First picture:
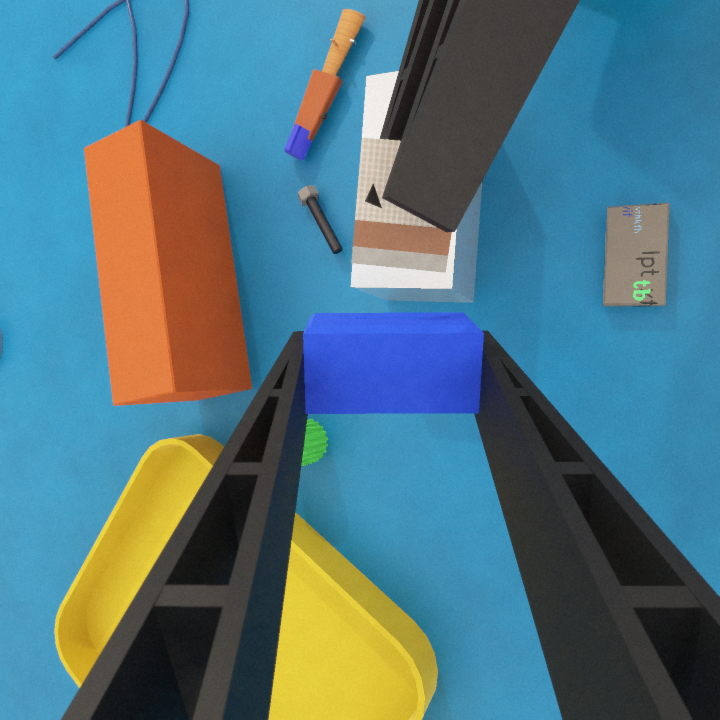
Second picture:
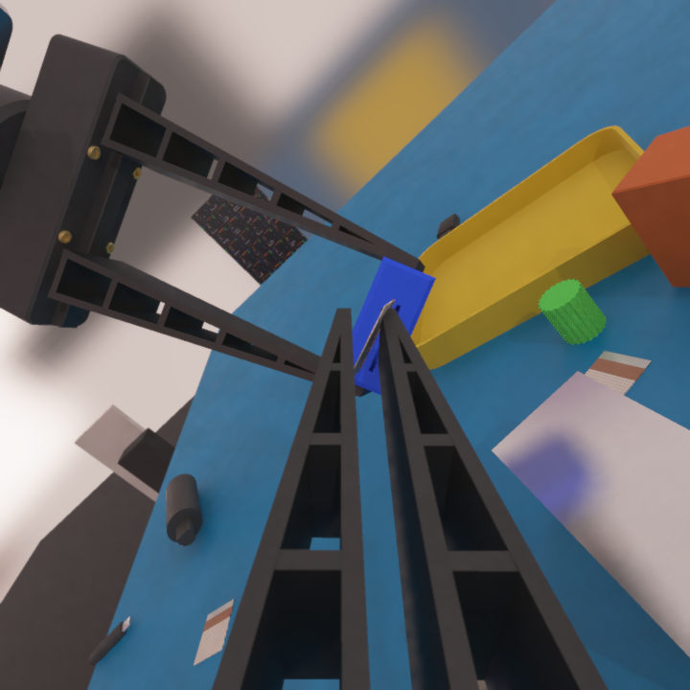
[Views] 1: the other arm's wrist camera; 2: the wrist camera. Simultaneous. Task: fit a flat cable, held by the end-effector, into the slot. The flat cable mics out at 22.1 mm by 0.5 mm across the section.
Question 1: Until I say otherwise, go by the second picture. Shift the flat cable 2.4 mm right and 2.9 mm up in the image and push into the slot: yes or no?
No. That move goes the wrong way. Tilt the flat cable's back end 7.9 degrees right and 2.4 degrees up in the image, pivoting on its leading end. Twist it 3.4 degrees counterclockwise, as seen from its back end. Shift the flat cable 2.4 mm right and 2.9 mm down in the image. Then push it straight in.
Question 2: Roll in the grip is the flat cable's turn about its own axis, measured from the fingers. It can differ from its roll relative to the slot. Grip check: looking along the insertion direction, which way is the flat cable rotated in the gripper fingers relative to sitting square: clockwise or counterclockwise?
Clockwise
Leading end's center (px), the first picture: (398, 267)
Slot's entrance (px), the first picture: (403, 317)
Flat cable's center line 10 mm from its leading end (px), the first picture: (403, 224)
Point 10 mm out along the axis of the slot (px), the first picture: (404, 276)
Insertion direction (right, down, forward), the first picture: [0.01, 0.96, 0.27]
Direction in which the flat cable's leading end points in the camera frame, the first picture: [-0.08, 0.92, 0.37]
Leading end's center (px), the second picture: (378, 333)
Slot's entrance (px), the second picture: (384, 339)
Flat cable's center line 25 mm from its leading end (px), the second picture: (365, 345)
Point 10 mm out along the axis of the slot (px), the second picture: (385, 342)
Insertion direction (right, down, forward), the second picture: [0.06, -0.09, 0.99]
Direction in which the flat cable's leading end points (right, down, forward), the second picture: [0.19, -0.13, 0.97]
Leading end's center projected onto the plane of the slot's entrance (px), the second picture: (377, 329)
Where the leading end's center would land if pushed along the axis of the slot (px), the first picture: (397, 320)
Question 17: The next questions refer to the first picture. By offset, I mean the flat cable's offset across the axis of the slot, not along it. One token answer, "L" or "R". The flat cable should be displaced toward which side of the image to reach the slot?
R
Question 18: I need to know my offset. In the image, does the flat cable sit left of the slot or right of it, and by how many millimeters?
Left of it, 1.5 mm
